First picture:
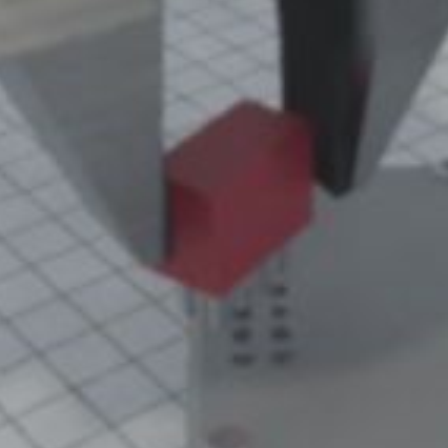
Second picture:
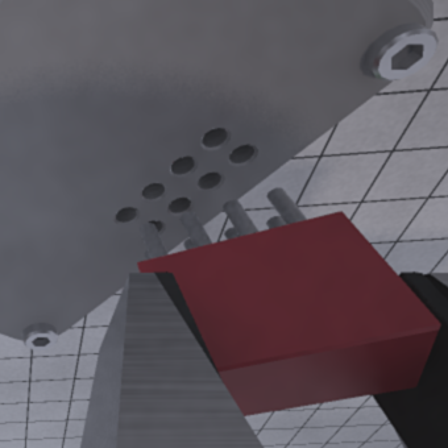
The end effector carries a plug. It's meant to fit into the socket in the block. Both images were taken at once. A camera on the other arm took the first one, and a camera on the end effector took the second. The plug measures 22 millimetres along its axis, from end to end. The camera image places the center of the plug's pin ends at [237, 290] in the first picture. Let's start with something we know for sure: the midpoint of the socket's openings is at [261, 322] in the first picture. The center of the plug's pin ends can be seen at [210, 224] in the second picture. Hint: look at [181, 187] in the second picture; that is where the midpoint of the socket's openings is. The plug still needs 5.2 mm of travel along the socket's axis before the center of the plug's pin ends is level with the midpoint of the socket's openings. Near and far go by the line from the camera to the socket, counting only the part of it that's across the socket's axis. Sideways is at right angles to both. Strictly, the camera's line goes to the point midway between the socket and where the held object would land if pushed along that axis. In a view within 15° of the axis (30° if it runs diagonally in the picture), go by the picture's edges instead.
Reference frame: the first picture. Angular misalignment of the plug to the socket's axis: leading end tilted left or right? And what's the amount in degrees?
0°
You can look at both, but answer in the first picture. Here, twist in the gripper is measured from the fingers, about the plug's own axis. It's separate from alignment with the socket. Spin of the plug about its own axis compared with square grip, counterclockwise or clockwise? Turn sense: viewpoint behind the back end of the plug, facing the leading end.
Counterclockwise
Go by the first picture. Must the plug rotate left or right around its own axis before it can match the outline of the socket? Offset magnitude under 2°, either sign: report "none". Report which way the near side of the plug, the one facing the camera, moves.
Right
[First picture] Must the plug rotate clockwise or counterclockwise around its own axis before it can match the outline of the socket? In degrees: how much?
37° counterclockwise
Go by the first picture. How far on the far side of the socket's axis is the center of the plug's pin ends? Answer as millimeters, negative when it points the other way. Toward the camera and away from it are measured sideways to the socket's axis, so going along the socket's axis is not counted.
+0.5
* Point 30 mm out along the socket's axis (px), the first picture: [251, 123]
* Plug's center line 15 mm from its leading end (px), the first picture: [231, 193]
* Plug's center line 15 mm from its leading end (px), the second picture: [267, 322]
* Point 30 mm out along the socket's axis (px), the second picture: [303, 401]
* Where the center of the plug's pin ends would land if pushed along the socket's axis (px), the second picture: [195, 198]
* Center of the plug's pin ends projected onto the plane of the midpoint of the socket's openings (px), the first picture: [239, 321]
